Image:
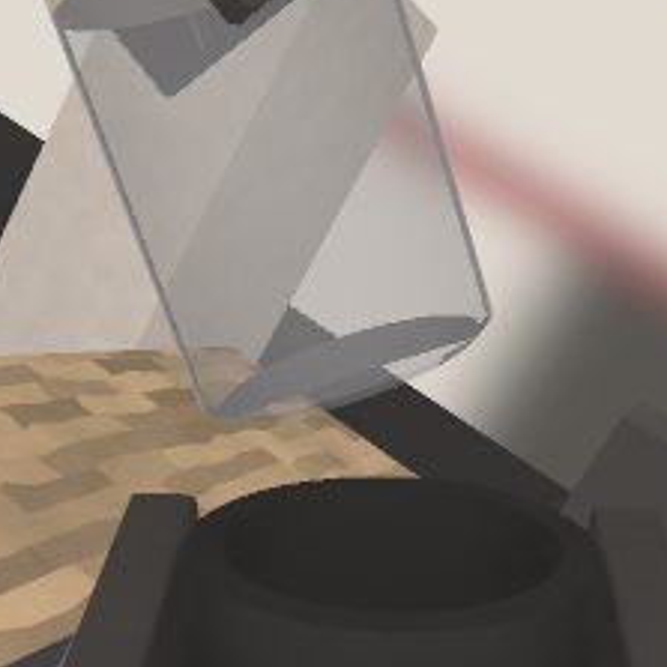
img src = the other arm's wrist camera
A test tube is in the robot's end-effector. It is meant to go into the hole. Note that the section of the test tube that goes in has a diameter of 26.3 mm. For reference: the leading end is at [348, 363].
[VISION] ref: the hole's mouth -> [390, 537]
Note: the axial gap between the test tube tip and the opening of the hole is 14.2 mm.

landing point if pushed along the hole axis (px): [346, 520]
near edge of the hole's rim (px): [394, 612]

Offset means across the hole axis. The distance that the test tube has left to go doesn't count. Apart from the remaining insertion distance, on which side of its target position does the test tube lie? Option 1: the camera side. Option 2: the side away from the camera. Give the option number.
2

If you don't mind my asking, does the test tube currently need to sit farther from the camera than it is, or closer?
closer
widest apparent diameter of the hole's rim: 341 px
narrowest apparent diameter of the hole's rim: 126 px

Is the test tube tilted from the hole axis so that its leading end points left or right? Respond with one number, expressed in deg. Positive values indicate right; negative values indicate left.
+19

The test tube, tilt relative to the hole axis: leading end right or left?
right
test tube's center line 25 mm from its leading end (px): [252, 76]
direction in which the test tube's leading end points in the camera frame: [0.31, 0.92, 0.23]
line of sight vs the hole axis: 69 degrees
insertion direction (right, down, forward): [-0.02, 0.99, 0.17]
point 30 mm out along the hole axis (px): [398, 178]
